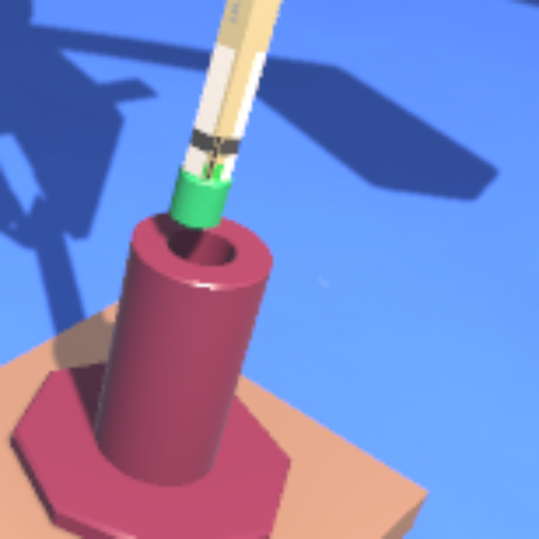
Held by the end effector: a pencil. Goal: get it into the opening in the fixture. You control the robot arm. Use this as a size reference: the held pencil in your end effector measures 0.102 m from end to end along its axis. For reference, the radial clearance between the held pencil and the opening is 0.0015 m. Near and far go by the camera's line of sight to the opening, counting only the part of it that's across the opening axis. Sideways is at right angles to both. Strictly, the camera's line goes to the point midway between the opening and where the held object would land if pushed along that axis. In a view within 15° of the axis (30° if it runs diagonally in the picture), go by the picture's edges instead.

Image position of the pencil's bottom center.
(192, 219)
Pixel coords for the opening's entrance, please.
(201, 245)
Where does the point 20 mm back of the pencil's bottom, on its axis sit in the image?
(221, 116)
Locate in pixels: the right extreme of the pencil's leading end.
(213, 224)
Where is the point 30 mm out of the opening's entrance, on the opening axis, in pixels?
(239, 91)
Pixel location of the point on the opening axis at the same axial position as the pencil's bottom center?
(206, 224)
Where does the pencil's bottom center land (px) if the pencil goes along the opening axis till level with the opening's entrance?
(187, 241)
